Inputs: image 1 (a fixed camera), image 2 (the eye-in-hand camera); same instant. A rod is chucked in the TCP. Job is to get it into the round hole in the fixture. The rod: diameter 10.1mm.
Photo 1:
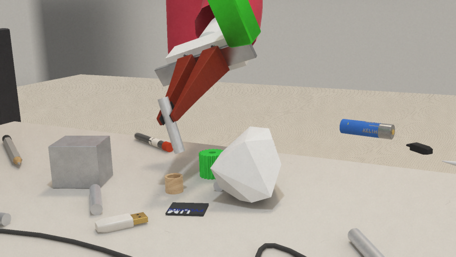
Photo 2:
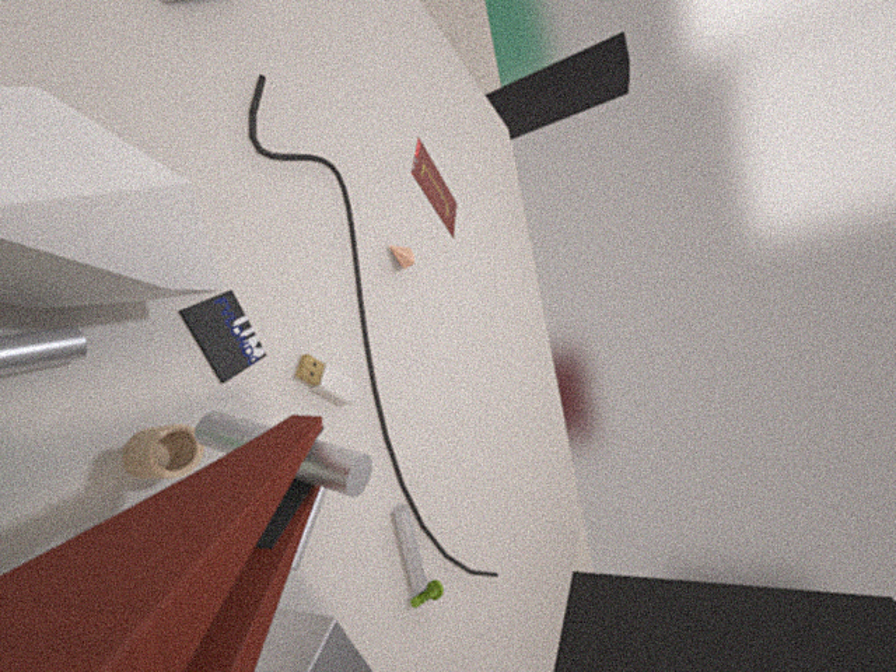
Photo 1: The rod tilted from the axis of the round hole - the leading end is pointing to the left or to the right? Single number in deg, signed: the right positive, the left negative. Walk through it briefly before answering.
Leading end at [179, 152]
50 mm back along its center line: [163, 99]
If it were straight, that would be at [176, 97]
The difference has a component of 13.9 px to the left
At about 1.13 px/mm, that's 13.9 / 1.13 = 12.3 mm
Its back end leans asin(12.3 / 50) = 14° that way, so its leading end points to the right
So: +14

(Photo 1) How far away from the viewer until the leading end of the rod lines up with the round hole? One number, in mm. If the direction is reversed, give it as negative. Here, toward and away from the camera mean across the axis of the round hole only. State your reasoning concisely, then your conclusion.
Photo 1: leading end at [179, 152], round hole at [173, 175]
Photo 2: leading end at [211, 428], round hole at [178, 450]
Let g be the gap along the axis, d the offset away from photo 1's camera, and s the offset to the right in photo 1
s ≈ 6.8 mm
In photo 1 it looks 21.1 mm out along the axis: 0.95 g + 0.31 d = 21.1
In photo 2 it looks -5.5 mm across the axis (down is positive): 0.77 d - 0.64 s = -5.5
Solving: g = 22.7 mm, d = -1.5 mm
So: +1.5

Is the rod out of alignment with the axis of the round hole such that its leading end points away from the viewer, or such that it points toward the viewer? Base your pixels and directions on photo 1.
Toward

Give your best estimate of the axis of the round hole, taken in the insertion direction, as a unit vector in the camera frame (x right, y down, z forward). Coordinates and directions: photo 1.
[0.03, 0.97, 0.24]

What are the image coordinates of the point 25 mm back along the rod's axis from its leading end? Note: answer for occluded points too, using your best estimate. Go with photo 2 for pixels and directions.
[276, 449]

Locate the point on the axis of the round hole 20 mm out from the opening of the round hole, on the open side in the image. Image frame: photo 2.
[219, 447]

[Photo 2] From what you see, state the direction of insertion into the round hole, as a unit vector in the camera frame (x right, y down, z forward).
[-0.89, 0.17, 0.42]

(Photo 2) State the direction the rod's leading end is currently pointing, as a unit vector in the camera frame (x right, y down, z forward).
[-0.91, -0.12, 0.39]

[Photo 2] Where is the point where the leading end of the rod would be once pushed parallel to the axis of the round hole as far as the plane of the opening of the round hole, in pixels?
[165, 433]

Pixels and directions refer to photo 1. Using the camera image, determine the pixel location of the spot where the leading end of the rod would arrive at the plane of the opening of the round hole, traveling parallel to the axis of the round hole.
[181, 175]
